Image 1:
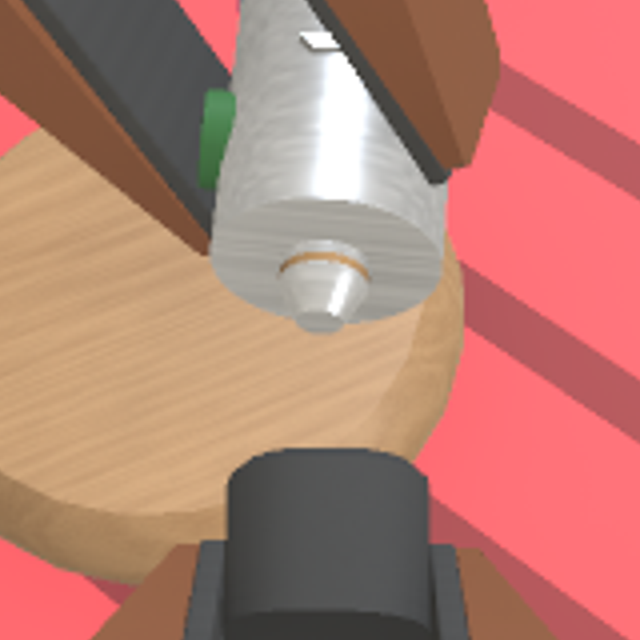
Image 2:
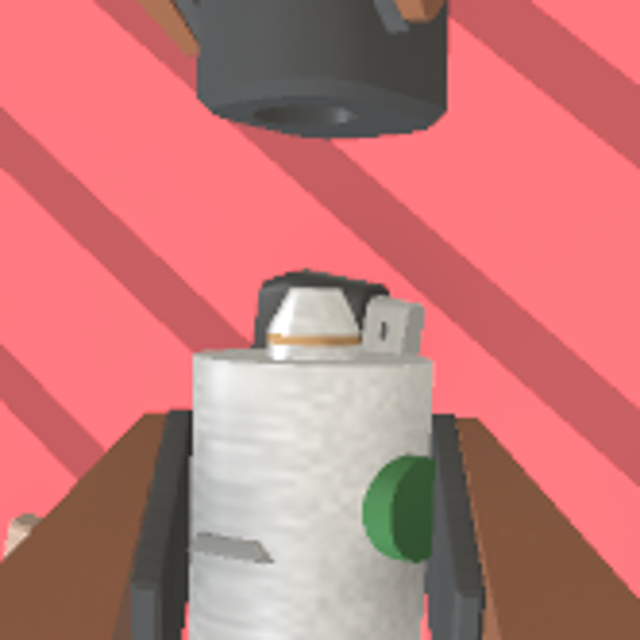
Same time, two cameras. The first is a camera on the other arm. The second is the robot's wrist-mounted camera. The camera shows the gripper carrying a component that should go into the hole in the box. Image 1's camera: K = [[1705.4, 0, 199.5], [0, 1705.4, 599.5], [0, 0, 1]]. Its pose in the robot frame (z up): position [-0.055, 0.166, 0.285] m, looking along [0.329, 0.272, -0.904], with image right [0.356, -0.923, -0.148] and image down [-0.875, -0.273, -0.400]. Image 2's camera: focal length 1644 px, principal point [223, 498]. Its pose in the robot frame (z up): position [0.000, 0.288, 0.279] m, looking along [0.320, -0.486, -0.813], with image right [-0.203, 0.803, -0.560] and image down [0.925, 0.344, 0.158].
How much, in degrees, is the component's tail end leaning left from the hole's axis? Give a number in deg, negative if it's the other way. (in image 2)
+0.4
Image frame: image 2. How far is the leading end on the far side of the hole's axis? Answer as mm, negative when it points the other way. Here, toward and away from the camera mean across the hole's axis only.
-0.8
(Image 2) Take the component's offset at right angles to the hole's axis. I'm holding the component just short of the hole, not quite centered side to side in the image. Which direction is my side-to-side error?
Rightward.
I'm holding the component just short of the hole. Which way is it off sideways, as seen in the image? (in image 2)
Right.
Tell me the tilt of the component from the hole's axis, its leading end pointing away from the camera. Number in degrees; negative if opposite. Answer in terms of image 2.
-6.0
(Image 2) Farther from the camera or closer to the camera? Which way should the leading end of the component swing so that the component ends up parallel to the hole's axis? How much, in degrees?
6.0° farther
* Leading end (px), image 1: [319, 322]
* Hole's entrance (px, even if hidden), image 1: [334, 481]
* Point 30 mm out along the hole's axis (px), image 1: [338, 205]
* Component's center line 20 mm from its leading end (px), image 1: [335, 155]
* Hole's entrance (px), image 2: [303, 116]
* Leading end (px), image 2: [315, 289]
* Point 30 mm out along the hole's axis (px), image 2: [296, 419]
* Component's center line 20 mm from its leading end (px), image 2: [309, 489]
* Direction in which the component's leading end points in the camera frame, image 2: [0.02, -0.99, -0.15]
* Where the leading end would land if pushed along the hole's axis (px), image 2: [319, 114]
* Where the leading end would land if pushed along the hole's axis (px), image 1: [316, 482]
